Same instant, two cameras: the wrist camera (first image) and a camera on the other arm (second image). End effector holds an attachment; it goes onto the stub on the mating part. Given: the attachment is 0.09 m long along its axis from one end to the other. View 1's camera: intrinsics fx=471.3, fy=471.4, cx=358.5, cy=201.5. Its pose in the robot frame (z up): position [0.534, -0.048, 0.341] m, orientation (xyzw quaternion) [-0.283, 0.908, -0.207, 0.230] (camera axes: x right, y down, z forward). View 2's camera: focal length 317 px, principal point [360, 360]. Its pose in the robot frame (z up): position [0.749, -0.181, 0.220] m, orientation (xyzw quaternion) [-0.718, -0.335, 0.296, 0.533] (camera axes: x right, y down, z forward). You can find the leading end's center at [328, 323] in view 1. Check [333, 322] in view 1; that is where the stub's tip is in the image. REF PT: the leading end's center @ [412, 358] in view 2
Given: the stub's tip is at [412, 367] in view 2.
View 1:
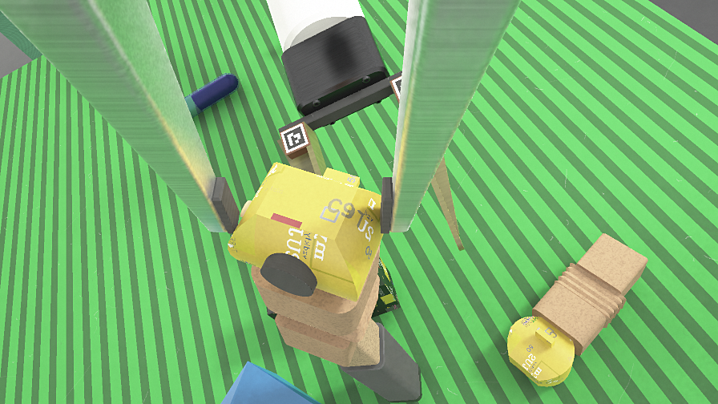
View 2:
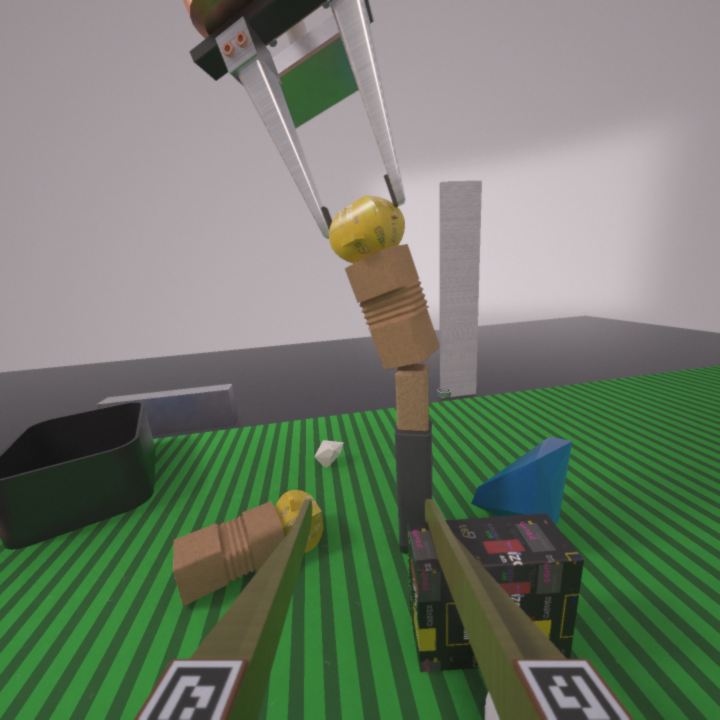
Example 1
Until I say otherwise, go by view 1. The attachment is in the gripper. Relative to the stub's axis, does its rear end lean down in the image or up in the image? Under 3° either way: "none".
none
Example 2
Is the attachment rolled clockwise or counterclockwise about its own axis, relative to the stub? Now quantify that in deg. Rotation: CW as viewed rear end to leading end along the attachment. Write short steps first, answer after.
Across its leading end, its midline runs from [297, 311] to [360, 334]
Matched to the stub, that would run from [294, 323] to [362, 323]
So it's rolled about 20° clockwise
Final answer: 20° clockwise
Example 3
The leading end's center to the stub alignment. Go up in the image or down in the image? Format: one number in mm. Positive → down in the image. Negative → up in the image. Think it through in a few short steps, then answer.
Leading end at [328, 323], stub at [333, 322]
Gap along the axis ≈ 5.1 mm
Pushed straight on, it lands at [333, 326]
Its miss has a component of 4.6 px down in the image
Scale that way ≈ 2.45 px/mm
Offset = 4.6 / 2.45 = 1.9 mm
Final answer: -1.9
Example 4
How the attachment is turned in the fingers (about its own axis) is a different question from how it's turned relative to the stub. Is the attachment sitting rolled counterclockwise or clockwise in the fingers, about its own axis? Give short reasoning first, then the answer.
Across its leading end, its midline runs from [297, 311] to [360, 334]
Square in the fingers, that would run from [294, 323] to [362, 323]
So it's rolled about 20° clockwise
Final answer: clockwise
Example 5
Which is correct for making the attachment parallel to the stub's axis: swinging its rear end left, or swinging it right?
left
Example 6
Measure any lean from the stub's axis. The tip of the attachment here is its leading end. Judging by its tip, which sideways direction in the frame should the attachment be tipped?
Right
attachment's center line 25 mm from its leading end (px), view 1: [324, 300]
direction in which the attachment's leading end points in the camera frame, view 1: [0.00, 0.53, 0.85]
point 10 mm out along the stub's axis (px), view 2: [411, 350]
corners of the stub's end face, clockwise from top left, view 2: [401, 363], [424, 363], [423, 370], [398, 370]
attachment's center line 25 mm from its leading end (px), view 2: [398, 318]
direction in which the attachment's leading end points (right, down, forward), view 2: [0.36, 0.92, 0.17]
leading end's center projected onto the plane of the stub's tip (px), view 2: [412, 366]
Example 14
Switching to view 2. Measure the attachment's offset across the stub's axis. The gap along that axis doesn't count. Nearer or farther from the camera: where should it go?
nearer
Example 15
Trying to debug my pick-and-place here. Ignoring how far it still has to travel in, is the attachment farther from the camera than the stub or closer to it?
Farther
